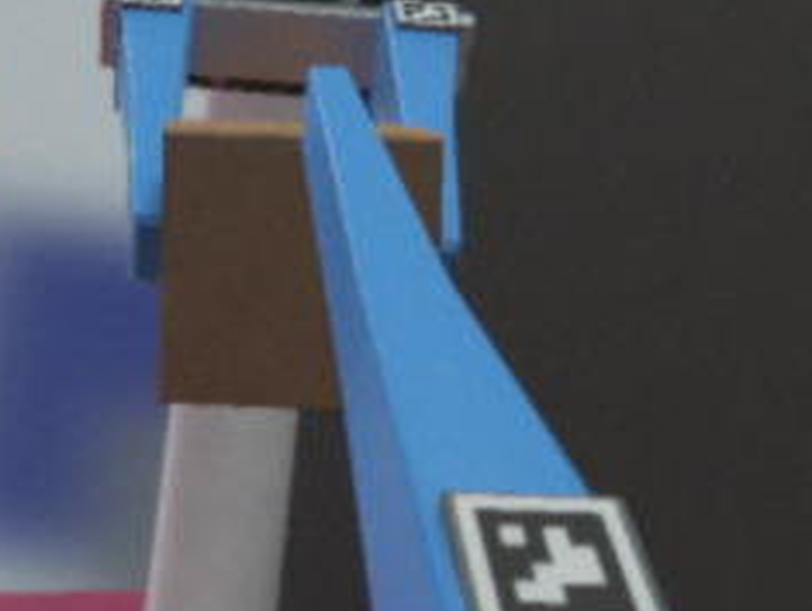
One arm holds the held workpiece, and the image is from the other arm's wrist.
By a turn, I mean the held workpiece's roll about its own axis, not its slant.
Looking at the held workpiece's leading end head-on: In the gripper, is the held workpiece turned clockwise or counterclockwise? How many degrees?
3.2 degrees counterclockwise
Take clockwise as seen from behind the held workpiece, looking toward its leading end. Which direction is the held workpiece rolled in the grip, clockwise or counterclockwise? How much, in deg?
3.2 degrees clockwise
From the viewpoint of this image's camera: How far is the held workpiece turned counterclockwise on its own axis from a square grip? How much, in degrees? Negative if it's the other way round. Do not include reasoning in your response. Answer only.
3.2
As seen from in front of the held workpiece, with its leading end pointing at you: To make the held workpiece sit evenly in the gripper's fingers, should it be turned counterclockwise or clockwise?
clockwise
